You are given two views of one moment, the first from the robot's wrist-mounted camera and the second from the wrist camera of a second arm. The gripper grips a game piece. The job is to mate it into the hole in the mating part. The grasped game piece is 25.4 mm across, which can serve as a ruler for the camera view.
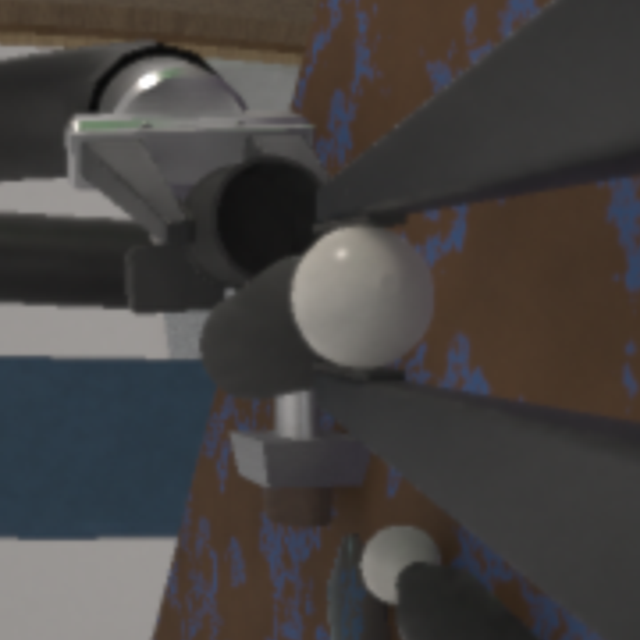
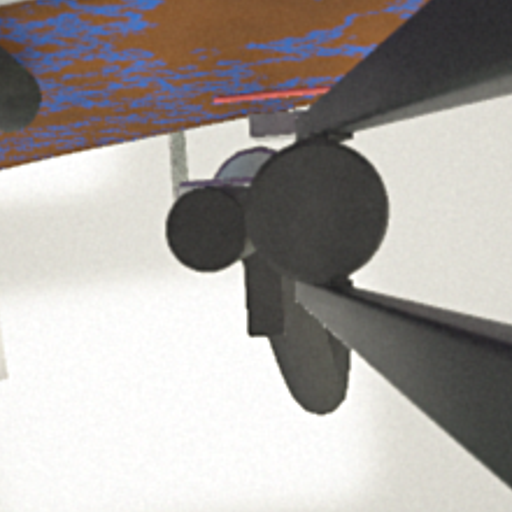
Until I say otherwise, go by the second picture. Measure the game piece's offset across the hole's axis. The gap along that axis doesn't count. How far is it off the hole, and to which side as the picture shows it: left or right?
29.8 mm to the left
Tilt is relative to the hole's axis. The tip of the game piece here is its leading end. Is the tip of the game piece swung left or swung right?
It's swung left.
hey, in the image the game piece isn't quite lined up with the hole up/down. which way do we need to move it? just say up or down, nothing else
up
